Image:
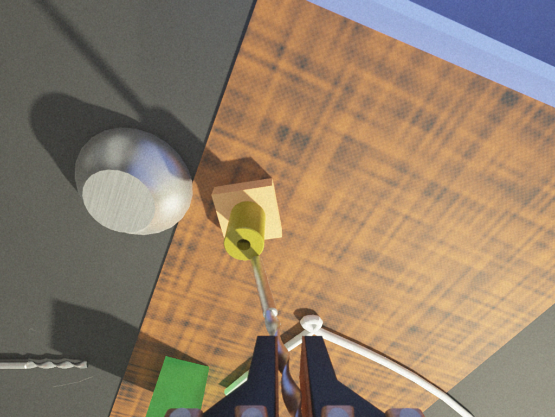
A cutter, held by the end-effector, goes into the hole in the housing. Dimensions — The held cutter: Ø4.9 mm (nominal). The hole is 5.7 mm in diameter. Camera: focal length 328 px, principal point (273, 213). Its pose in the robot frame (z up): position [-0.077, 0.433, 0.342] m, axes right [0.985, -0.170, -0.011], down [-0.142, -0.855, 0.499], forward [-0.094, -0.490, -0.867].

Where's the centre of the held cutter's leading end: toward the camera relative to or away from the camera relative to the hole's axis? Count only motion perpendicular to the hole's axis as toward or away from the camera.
Away
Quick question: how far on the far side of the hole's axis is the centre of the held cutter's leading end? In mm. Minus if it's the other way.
6.7
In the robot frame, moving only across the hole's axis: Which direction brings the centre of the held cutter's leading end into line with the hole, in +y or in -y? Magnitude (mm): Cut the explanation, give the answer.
+y, 8.1 mm
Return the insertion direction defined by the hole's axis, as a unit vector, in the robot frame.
[0.00, 0.00, -1.00]
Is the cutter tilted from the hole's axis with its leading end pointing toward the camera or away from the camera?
Away
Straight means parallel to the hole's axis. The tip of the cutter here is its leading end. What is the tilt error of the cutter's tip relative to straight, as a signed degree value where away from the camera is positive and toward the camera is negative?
+6°
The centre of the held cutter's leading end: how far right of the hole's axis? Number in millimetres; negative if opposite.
5.8
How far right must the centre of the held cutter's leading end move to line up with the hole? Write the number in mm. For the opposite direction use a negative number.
-5.8
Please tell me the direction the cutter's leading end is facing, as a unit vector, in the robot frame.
[-0.21, -0.05, -0.98]
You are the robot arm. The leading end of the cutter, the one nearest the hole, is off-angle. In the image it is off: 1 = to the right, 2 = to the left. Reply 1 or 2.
2
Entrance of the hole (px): (243, 244)
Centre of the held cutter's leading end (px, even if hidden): (256, 260)
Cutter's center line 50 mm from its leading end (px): (282, 357)
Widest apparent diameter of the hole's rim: 14 px
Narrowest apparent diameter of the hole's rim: 11 px
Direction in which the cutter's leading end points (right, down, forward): [-0.19, -0.42, 0.89]
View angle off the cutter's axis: 34 degrees
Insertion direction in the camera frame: [0.01, -0.50, 0.87]
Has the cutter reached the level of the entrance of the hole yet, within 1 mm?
Yes
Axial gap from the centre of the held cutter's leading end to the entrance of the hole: 0.6 mm
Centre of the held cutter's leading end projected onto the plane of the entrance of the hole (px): (256, 259)
